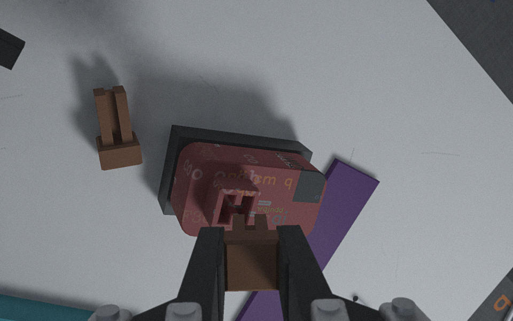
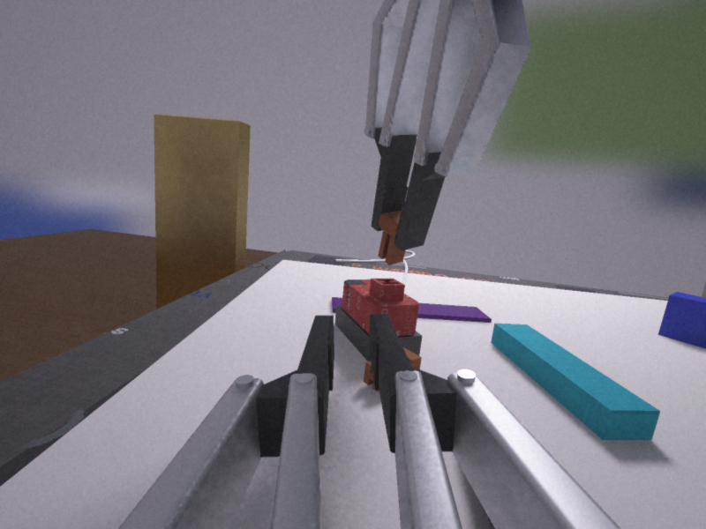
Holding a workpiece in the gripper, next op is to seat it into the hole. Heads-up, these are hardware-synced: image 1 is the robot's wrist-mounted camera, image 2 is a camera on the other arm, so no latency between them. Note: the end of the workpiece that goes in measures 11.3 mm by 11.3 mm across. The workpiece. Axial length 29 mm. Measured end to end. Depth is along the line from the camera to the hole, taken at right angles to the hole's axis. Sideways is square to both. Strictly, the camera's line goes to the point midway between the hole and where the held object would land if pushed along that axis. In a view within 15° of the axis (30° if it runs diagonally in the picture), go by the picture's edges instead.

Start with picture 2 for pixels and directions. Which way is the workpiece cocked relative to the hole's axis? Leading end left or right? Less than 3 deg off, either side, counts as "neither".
left

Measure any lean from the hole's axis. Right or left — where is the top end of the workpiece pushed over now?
It is pushed over to the right.

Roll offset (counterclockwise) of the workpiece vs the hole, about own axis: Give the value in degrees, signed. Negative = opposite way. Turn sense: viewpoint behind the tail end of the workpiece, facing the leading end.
13

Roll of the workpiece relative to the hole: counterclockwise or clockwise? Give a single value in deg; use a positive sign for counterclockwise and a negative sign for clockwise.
13

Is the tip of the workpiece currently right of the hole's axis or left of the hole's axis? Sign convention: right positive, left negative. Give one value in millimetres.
0.0

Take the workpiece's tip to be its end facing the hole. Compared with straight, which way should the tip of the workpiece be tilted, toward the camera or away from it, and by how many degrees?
Toward the camera, 21°

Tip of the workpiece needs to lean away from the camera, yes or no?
No
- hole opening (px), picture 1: (235, 209)
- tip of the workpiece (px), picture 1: (249, 229)
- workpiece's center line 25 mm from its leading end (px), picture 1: (251, 260)
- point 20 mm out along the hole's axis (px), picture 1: (254, 237)
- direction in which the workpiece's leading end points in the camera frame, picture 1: [-0.03, -0.22, 0.97]
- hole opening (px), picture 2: (387, 281)
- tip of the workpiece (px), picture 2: (390, 258)
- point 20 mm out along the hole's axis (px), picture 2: (391, 250)
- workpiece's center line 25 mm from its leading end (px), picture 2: (398, 223)
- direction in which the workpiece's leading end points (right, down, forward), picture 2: [-0.13, 0.83, 0.55]
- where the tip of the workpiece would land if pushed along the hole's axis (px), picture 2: (387, 281)
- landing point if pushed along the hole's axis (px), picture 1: (235, 209)

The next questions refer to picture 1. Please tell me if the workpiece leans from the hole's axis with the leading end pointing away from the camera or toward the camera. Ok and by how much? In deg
away, 19 deg

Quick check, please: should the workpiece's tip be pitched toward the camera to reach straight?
Yes
